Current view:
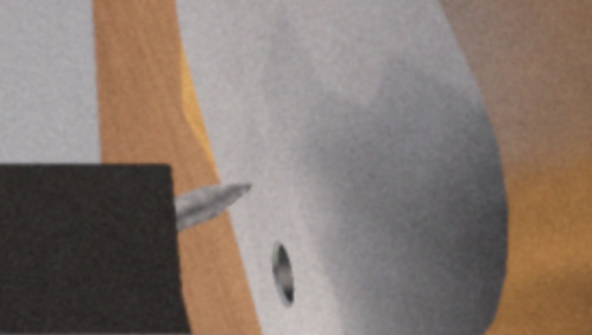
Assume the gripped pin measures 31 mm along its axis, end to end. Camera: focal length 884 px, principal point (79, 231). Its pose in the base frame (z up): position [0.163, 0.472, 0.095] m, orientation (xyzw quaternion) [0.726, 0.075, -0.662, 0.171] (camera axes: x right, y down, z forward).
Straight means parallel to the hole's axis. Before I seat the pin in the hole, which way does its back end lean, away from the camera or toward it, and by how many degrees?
Toward the camera, by 14 degrees.
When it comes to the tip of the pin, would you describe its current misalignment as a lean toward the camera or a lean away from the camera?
Away
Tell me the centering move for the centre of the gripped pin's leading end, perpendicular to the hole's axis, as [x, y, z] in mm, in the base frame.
[-2.4, -10.7, 0.0]
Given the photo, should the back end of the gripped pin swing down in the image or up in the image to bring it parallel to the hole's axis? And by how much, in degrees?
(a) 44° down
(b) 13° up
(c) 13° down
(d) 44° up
b
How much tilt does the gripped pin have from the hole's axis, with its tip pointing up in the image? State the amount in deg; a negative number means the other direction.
13
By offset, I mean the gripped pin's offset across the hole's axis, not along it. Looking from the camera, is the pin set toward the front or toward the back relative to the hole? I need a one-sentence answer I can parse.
It is set toward the front.
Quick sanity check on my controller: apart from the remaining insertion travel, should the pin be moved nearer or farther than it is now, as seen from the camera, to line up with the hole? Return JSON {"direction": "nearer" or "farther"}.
{"direction": "farther"}
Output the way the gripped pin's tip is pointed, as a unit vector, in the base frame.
[-0.30, 0.12, -0.95]
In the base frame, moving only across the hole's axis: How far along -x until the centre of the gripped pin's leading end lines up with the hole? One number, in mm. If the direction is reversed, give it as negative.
2
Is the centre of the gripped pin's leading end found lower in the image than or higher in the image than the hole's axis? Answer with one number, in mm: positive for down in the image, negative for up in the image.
-9
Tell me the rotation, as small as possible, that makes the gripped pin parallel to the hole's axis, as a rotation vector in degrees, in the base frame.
[-7, -17, 0]
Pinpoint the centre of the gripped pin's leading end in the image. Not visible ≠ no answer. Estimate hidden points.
(251, 184)
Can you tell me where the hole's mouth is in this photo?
(282, 274)
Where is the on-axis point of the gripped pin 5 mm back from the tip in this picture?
(206, 203)
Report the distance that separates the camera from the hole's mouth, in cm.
9.2 cm
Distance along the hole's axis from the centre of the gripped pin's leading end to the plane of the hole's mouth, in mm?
3 mm
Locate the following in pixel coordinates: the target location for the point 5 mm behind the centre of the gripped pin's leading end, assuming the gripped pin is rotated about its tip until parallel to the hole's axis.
(199, 192)
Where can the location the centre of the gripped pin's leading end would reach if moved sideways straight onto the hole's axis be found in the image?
(249, 279)
